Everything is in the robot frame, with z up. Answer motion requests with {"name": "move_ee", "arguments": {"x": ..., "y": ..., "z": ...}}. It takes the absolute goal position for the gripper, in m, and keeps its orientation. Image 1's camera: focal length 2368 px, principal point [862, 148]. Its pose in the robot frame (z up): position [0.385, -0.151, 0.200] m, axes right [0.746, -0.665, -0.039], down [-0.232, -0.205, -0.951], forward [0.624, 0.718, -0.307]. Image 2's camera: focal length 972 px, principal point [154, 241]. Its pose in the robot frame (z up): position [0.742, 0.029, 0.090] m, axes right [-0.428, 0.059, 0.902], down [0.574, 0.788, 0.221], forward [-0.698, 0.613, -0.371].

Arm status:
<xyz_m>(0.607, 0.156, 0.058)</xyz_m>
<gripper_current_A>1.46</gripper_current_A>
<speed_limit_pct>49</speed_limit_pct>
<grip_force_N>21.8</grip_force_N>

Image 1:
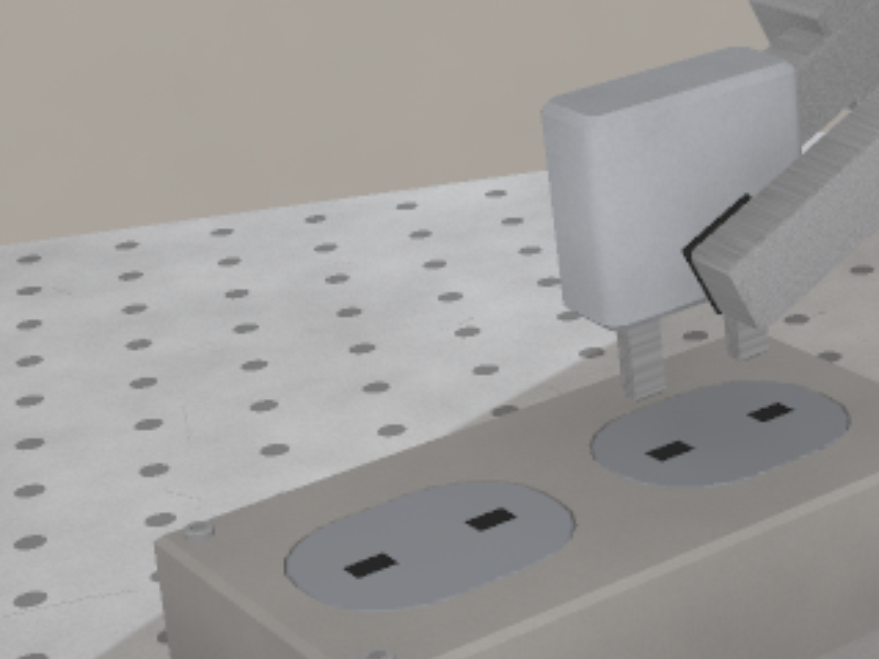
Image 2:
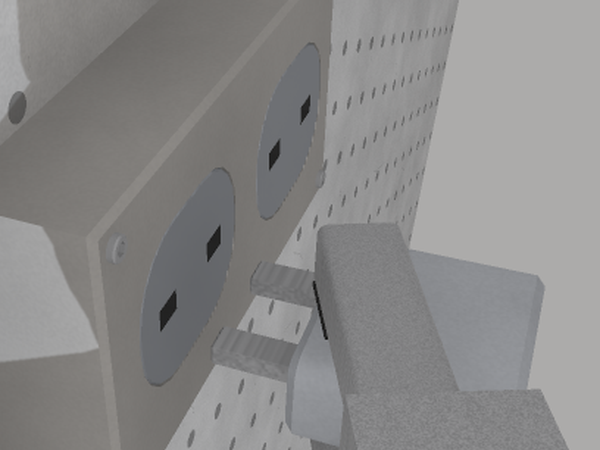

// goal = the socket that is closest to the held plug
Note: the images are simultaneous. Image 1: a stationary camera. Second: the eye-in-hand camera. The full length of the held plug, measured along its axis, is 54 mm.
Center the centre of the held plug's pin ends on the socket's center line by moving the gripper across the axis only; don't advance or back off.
{"name": "move_ee", "arguments": {"x": 0.607, "y": 0.150, "z": 0.058}}
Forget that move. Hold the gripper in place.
{"name": "move_ee", "arguments": {"x": 0.607, "y": 0.156, "z": 0.058}}
